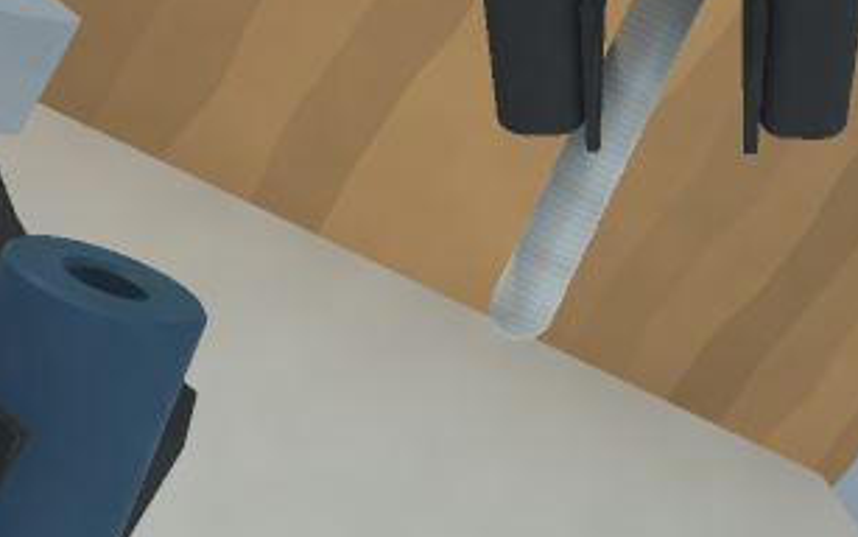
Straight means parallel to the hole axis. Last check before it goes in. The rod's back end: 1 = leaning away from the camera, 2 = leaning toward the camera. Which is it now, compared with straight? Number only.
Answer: 1
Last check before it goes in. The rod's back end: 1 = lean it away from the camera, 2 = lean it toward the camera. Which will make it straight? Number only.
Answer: 2
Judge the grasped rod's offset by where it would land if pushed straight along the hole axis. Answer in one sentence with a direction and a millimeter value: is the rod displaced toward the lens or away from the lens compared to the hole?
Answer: It is displaced 18.8 mm away from the lens.
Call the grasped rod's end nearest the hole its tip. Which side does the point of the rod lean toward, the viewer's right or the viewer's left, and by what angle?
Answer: The viewer's left, 2°
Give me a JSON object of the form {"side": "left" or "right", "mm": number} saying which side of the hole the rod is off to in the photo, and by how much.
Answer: {"side": "right", "mm": 26.9}
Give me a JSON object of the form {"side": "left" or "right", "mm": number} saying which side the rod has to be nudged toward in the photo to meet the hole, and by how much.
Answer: {"side": "left", "mm": 26.9}
